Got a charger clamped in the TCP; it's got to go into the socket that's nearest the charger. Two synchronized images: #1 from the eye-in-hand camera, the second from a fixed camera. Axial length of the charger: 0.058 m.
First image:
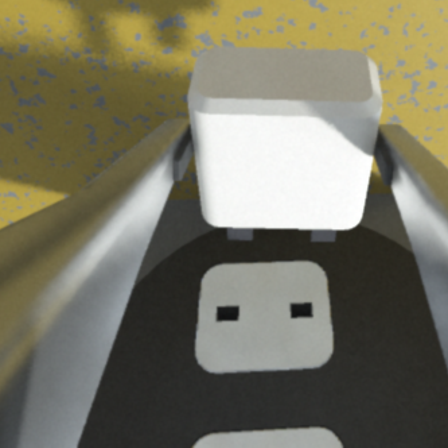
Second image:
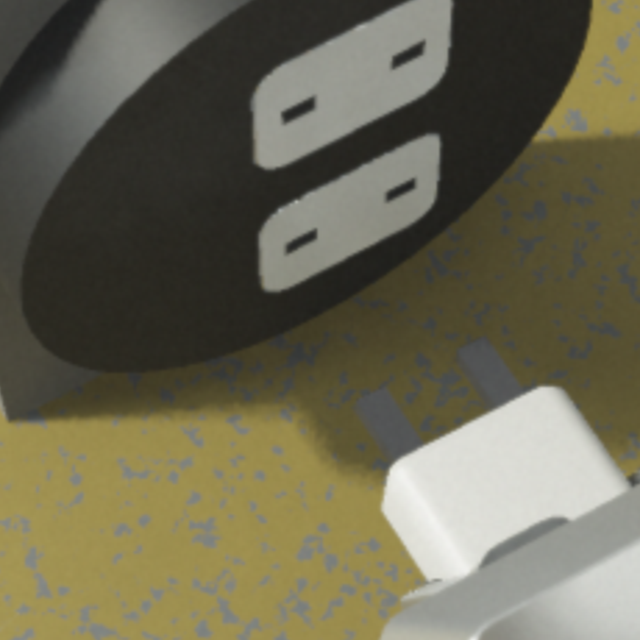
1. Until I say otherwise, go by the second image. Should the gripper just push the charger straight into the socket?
No. Twist the charger 3 deg anticlockwise, as seen from its tail end. Move the charger 6 mm to the right and 4 mm nearer to the camera. Then slide it straight in.
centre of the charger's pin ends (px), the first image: (281, 234)
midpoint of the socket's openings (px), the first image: (264, 311)
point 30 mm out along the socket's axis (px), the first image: (264, 258)
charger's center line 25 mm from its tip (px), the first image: (283, 176)
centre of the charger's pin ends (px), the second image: (419, 371)
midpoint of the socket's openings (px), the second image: (351, 215)
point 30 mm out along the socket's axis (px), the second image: (434, 336)
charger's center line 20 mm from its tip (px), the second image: (476, 455)
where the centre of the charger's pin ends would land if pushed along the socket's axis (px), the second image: (329, 240)
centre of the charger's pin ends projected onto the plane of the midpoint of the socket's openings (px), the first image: (279, 294)
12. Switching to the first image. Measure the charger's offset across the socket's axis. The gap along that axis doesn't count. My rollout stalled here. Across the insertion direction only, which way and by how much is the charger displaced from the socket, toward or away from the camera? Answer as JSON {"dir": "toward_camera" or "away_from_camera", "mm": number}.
{"dir": "away_from_camera", "mm": 5}
